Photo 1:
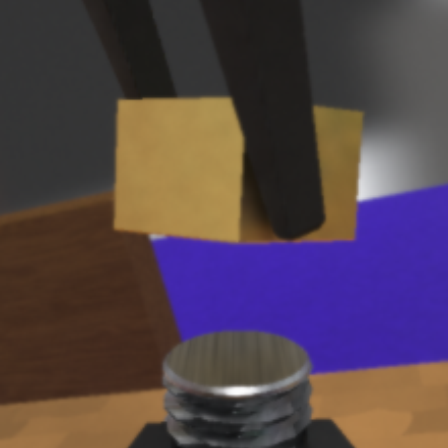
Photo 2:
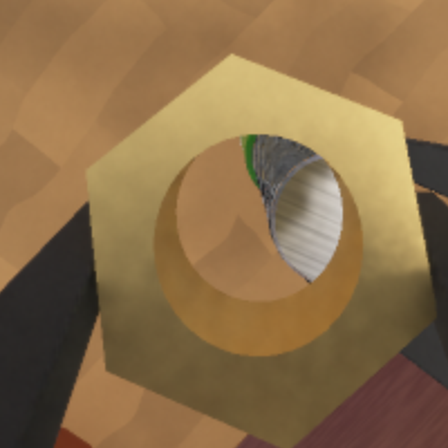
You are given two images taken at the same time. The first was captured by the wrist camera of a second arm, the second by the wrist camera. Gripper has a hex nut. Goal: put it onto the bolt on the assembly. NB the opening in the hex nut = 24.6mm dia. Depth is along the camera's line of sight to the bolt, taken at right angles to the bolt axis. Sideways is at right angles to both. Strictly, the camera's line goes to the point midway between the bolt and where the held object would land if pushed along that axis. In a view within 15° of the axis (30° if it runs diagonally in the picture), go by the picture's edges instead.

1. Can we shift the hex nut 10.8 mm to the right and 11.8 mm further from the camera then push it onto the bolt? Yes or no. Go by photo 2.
No. Tilt the hex nut's tail end 7° further from the camera, pivoting on its leading end. Then make that move, and slide it straight on.

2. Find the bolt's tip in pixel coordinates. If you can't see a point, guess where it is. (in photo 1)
[236, 356]

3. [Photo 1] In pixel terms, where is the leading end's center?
[233, 228]

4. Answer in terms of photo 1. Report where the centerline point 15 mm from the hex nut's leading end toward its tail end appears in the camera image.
[237, 143]

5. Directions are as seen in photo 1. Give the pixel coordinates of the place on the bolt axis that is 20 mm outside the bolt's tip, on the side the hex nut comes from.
[233, 231]

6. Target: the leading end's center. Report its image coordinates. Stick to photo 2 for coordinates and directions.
[259, 212]

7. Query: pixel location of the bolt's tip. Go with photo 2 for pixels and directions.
[337, 219]

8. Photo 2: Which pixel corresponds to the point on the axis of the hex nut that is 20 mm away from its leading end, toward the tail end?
[258, 241]

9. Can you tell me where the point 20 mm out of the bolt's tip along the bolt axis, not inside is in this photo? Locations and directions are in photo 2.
[362, 259]

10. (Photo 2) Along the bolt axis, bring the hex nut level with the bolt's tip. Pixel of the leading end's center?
[253, 184]

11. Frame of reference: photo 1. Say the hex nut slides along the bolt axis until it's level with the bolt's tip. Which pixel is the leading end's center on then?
[235, 320]

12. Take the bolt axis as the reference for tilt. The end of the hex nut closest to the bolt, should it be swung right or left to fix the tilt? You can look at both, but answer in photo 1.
It should be swung right.

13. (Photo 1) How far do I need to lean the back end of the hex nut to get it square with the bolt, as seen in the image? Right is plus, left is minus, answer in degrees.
-4°
